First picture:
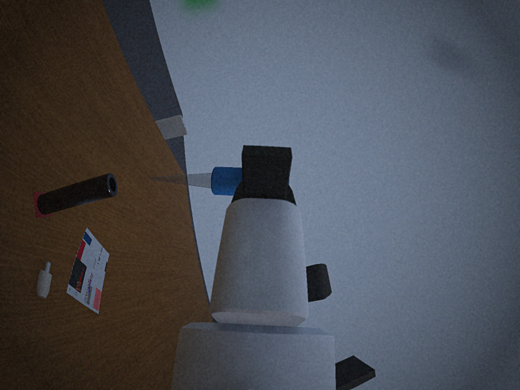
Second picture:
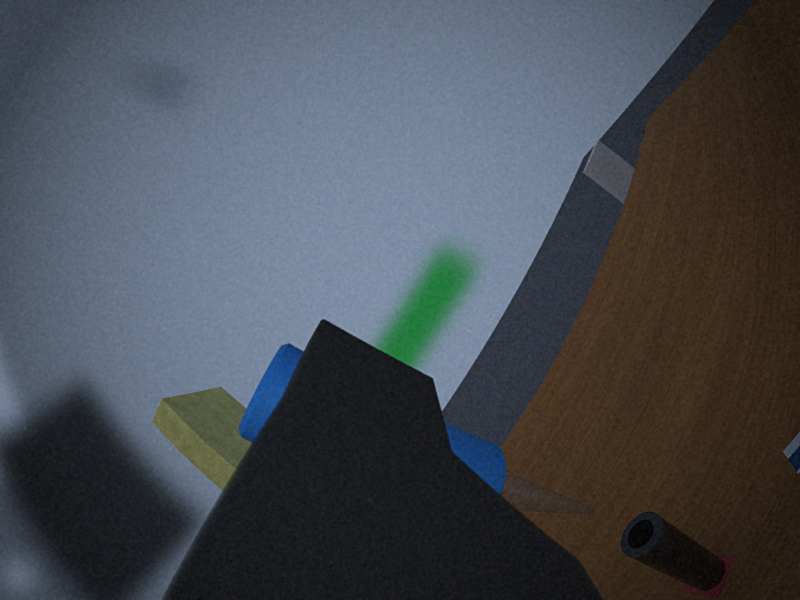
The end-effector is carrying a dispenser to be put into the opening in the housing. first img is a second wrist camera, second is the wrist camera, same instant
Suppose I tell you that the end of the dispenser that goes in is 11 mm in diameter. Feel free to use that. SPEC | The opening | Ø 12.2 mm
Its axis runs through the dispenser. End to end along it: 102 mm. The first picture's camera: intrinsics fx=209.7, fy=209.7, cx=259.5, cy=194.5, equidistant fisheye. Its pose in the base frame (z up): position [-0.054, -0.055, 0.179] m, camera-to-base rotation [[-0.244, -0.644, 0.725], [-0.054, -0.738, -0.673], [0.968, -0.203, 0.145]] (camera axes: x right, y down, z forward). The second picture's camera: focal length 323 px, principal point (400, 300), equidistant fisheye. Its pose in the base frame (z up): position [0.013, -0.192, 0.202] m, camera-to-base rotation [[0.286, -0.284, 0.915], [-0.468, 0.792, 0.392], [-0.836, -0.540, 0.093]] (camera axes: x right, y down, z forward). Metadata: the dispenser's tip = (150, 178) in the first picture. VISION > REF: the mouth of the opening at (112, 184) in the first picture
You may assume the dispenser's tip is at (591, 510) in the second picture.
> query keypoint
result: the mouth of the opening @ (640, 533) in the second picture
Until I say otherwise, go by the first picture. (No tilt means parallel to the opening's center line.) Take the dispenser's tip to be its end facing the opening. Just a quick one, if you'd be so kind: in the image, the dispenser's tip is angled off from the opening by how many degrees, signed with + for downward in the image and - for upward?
-11.8°
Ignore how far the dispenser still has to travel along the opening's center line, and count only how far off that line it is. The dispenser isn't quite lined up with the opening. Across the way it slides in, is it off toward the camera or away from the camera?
toward
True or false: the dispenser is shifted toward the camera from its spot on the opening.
True
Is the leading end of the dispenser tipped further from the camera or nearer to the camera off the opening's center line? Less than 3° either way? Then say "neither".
Further
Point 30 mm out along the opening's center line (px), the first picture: (145, 176)
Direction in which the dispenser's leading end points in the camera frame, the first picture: [-1.00, -0.05, 0.01]
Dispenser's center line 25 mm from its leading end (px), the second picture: (546, 501)
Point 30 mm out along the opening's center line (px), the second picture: (598, 507)
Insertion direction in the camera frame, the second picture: [0.79, 0.60, -0.13]
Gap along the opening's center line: 35 mm
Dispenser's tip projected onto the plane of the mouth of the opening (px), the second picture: (642, 541)
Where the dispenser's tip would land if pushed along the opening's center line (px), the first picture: (111, 188)
